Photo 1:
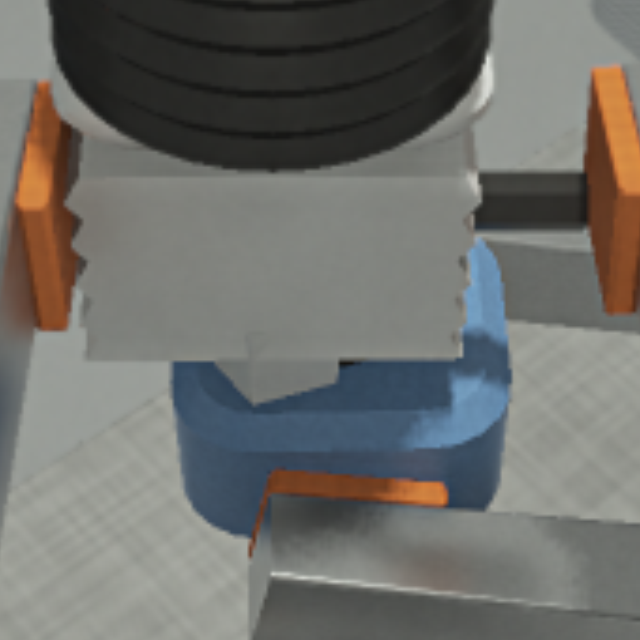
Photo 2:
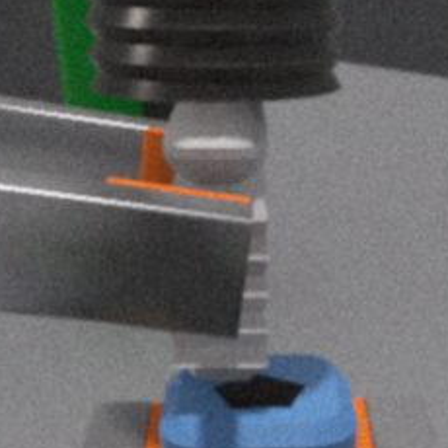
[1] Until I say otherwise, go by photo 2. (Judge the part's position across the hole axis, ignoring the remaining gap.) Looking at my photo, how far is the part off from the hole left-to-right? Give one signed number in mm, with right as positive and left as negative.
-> -5 mm
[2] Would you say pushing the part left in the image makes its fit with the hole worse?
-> Yes
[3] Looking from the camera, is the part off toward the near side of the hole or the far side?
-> Far side
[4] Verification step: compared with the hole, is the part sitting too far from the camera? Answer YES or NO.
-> YES
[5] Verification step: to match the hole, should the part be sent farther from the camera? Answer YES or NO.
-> NO
